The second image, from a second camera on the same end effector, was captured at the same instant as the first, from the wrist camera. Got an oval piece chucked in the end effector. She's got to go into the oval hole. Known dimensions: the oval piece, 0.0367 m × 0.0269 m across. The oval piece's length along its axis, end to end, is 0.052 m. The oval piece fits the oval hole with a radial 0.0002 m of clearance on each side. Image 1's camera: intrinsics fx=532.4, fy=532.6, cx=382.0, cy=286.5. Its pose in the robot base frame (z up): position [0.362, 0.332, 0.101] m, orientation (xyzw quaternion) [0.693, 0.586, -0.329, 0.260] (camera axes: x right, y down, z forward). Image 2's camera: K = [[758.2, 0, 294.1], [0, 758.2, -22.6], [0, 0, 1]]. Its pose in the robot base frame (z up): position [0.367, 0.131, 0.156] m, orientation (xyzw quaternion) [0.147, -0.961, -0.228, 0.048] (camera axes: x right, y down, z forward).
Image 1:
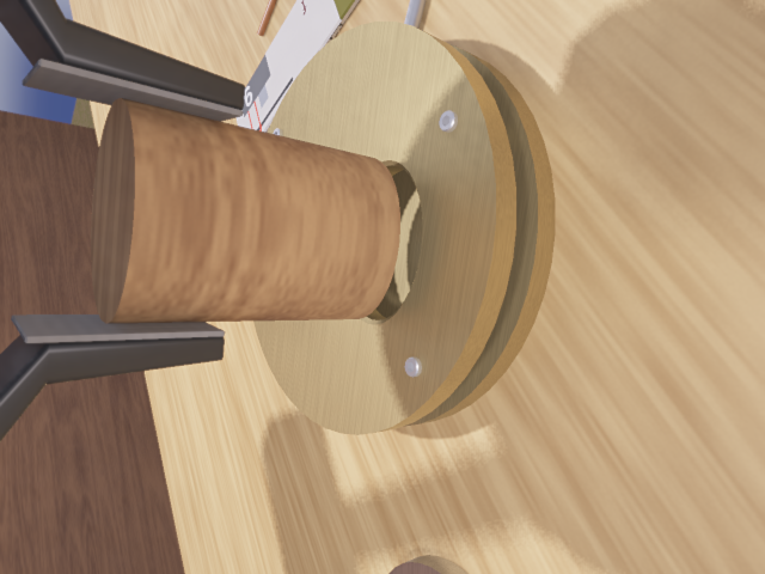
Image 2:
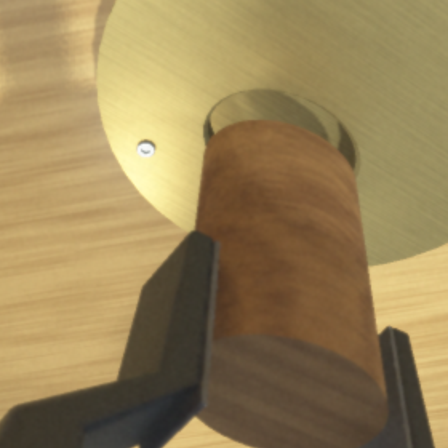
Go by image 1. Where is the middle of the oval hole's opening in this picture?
(378, 243)
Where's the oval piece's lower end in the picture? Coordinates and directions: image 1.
(360, 239)
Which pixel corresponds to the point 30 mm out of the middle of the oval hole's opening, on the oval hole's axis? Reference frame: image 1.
(264, 231)
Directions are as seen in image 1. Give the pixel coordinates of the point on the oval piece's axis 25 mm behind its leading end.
(260, 228)
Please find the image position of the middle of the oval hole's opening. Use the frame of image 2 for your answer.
(283, 149)
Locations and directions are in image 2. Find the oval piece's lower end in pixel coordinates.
(281, 175)
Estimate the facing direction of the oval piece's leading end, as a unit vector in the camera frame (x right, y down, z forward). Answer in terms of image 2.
[-0.03, -0.45, 0.89]
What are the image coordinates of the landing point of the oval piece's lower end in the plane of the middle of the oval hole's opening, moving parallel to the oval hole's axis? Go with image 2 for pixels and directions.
(281, 154)
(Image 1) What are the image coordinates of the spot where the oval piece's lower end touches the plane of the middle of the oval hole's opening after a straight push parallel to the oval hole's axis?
(382, 241)
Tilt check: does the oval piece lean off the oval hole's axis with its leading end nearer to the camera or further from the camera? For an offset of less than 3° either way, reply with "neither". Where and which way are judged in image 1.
neither
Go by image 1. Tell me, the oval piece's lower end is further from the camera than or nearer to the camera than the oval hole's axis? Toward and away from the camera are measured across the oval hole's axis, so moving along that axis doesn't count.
nearer
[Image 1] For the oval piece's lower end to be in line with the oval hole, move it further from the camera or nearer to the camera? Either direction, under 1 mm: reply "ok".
further
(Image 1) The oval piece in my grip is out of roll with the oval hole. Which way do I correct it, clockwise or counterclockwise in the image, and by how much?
Clockwise, by 2°.
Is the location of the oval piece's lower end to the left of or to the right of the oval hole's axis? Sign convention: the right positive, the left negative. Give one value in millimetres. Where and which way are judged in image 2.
0
